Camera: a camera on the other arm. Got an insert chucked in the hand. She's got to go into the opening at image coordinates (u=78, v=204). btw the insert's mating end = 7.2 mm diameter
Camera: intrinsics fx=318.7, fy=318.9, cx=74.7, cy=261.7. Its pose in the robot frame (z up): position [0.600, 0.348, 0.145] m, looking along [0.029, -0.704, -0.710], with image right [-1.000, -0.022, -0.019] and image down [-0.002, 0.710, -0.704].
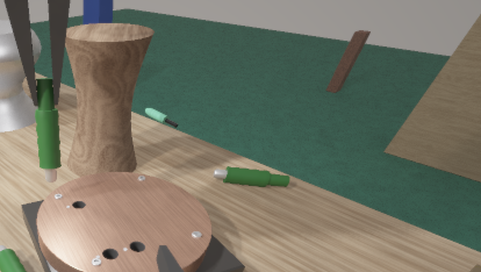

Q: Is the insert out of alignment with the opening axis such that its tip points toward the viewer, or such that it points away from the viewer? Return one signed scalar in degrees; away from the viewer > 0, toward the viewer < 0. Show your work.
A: If it were straight, the insert would be seen about 59° from end-on
It's seen about 72° from end-on
Its back end leans 72 - 59 = 13° away from the viewer, so its tip points toward the viewer
=> -13

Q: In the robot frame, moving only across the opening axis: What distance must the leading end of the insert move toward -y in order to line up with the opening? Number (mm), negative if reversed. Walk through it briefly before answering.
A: Move to the right ≈ 16.6 mm, along [-1.00, -0.07, 0.00]
Move away from the viewer ≈ -9.8 mm, along [0.07, -1.00, 0.00]
y: 16.6 × -0.07 + -9.8 × -1.0 = 8.6 mm
=> -8.6

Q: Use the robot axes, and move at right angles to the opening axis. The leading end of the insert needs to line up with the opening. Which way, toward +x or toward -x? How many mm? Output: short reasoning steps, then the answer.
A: Move to the right ≈ 16.6 mm, along [-1.00, -0.07, 0.00]
Move away from the viewer ≈ -9.8 mm, along [0.07, -1.00, 0.00]
x: 16.6 × -1.0 + -9.8 × 0.07 = -17.3 mm
=> 17.3 mm -x

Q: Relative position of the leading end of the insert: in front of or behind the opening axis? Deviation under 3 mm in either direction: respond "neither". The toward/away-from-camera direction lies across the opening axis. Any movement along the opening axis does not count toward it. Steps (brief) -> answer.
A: Tip at (51, 180), opening at (78, 204)
Gap along the axis ≈ 12.1 mm
Pushed straight in, it lands at (52, 197)
Its miss has a component of 8.7 px away from the viewer
Scale that way ≈ 0.89 px/mm
Offset = 8.7 / 0.89 = 9.8 mm
=> Behind

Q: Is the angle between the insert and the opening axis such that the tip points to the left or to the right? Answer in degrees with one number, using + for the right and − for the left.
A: 0

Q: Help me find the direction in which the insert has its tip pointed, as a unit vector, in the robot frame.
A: [-0.01, 0.22, -0.98]

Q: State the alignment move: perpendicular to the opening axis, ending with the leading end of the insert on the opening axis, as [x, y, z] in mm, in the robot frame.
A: [-17.2, 8.6, 0.0]

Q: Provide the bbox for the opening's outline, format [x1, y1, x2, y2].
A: [72, 201, 85, 208]

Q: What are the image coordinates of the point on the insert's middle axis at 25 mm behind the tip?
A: (48, 139)

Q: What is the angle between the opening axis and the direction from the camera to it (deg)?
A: 55

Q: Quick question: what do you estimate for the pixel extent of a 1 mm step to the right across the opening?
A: 1.6

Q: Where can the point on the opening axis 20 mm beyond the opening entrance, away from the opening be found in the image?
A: (78, 176)

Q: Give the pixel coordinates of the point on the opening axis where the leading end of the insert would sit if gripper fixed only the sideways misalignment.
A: (78, 188)
